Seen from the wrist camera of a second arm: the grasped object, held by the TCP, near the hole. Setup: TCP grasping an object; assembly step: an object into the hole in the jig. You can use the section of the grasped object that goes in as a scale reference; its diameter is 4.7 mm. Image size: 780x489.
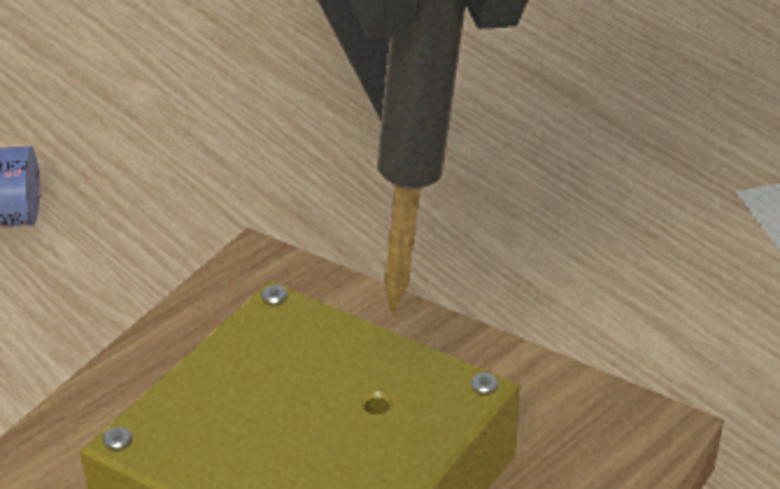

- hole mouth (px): (376, 402)
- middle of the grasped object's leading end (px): (392, 311)
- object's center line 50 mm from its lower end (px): (420, 80)
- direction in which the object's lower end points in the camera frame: [-0.12, 0.75, 0.65]
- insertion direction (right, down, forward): [-0.02, 0.73, 0.68]
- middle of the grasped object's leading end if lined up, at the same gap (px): (373, 300)
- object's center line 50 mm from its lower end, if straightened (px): (388, 84)
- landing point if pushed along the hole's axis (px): (394, 413)
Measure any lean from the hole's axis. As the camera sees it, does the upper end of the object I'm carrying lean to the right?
Yes
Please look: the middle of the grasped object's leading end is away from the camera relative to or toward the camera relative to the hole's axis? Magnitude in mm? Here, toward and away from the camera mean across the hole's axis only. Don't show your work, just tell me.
toward, 3.3 mm
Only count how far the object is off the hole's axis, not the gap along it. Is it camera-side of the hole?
Yes.
